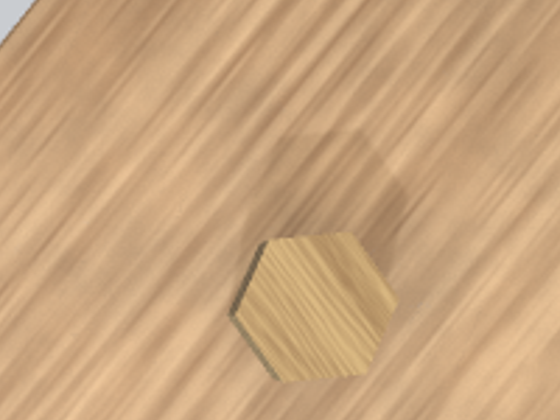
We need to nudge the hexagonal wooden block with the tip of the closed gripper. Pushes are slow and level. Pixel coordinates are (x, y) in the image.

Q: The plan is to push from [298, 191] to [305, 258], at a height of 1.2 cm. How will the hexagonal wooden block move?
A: It slides along with almost no turn.
